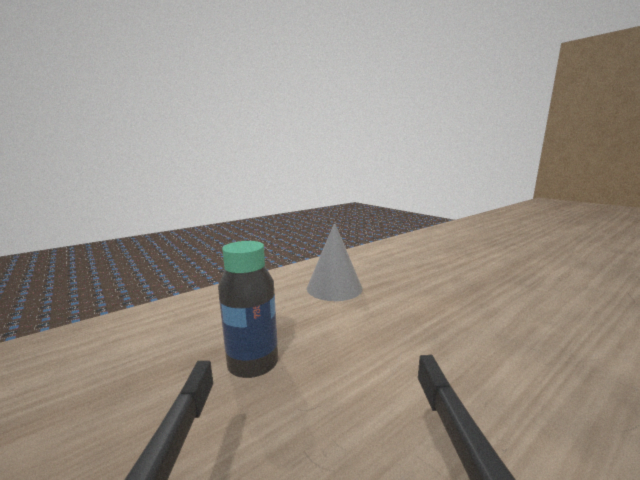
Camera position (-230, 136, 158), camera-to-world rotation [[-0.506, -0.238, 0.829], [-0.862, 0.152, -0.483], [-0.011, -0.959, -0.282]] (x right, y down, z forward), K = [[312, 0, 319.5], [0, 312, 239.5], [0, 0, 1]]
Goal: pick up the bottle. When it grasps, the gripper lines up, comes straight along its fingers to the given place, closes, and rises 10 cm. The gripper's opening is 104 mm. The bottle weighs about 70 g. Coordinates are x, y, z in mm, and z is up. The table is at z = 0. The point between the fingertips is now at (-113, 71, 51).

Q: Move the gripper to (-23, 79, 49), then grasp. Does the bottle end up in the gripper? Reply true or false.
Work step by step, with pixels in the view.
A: Open fingertips: (174, 305) and (316, 302)
Their height above the table: 49 mm
Way in: clear.
The fingers overlap it by 19 mm from their tips.
Width at the pads: 38 mm
Once gripped, the pads press on it head-on.
Weight: about 70 g
Center of mass: (248, 312)
The pads can hold that.
Answer: true
